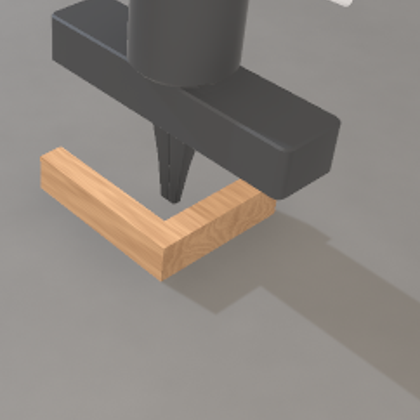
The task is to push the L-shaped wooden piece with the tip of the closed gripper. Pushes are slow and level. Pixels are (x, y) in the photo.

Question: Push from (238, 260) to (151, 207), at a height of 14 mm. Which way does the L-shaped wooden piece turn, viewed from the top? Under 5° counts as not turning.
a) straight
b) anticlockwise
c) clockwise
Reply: a
